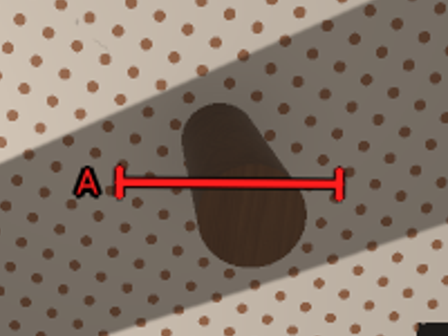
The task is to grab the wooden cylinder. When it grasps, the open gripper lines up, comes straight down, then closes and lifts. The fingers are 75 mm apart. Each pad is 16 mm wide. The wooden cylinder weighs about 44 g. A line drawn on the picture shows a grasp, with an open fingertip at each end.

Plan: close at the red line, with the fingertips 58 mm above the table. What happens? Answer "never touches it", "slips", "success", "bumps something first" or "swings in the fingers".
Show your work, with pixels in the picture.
Open fingertips: (119, 182) and (339, 184)
Way in: clear.
The fingers overlap it by 34 mm from their tips.
Width at the pads: 31 mm
Once gripped, the pads press on it head-on.
Weight: about 44 g
Center of mass: (232, 171), 1 mm horizontally from the middle of where it's gripped
The pads can hold that.
Answer: success
